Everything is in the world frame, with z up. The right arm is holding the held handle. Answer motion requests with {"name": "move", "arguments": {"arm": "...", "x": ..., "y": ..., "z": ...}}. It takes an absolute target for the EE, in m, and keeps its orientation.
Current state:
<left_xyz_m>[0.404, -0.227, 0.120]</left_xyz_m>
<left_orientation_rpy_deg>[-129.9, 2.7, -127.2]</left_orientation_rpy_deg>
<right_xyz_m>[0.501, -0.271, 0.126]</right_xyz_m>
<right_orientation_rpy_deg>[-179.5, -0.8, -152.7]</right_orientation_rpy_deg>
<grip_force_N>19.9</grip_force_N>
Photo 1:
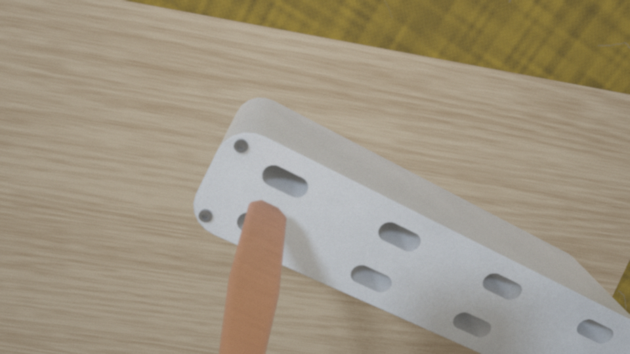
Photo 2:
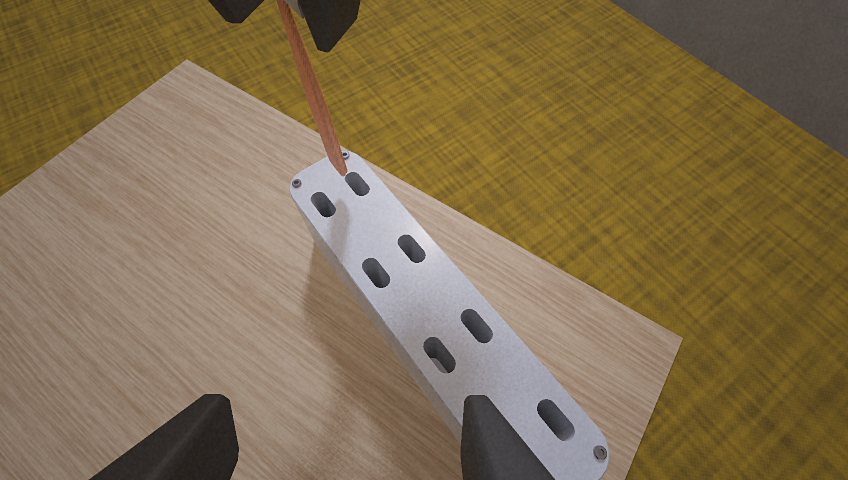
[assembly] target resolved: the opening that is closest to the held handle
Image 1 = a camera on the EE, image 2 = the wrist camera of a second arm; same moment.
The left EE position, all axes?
[0.404, -0.227, 0.120]
